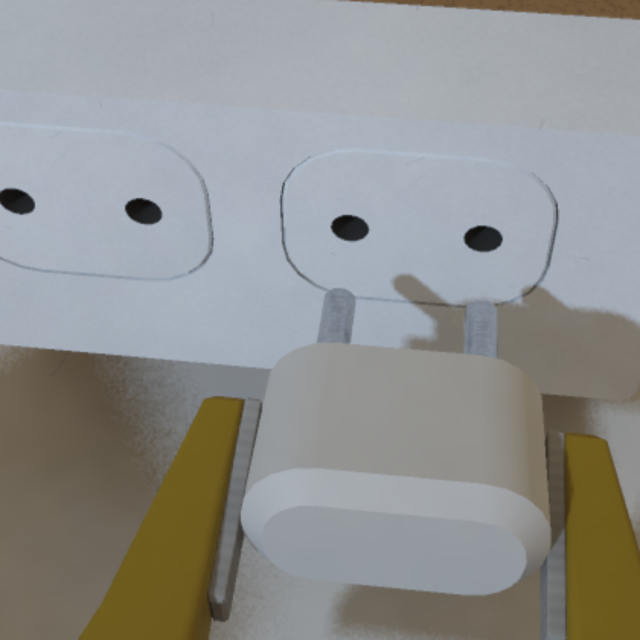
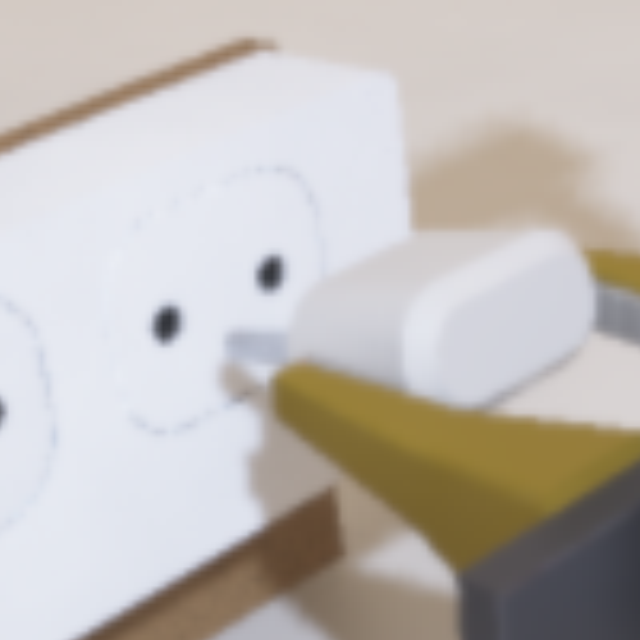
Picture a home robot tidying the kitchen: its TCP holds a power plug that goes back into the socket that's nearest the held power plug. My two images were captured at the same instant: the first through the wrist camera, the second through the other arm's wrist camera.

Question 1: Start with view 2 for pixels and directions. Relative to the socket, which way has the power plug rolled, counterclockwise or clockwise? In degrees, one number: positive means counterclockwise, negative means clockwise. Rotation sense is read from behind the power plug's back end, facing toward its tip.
-1
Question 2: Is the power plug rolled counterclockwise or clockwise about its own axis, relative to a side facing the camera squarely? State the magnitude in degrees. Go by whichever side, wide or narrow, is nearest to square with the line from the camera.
Counterclockwise, 22°
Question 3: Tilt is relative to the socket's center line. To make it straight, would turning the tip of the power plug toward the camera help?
Yes
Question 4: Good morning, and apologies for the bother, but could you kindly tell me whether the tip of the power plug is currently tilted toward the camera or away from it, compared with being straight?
Away
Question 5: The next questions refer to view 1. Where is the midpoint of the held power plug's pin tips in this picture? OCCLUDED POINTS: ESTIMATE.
(410, 304)
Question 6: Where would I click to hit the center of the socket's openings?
(416, 233)
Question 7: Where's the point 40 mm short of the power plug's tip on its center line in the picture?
(393, 541)
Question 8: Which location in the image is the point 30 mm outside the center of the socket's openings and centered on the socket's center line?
(400, 408)
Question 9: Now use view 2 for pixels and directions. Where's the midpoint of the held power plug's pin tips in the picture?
(286, 318)
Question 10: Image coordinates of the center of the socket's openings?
(220, 298)
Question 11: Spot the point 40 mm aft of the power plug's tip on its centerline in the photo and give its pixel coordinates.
(510, 326)
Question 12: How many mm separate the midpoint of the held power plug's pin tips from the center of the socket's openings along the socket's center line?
13 mm
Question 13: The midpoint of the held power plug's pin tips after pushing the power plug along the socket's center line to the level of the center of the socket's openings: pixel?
(220, 299)
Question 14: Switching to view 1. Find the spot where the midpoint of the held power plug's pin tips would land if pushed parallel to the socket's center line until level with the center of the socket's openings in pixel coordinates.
(416, 234)
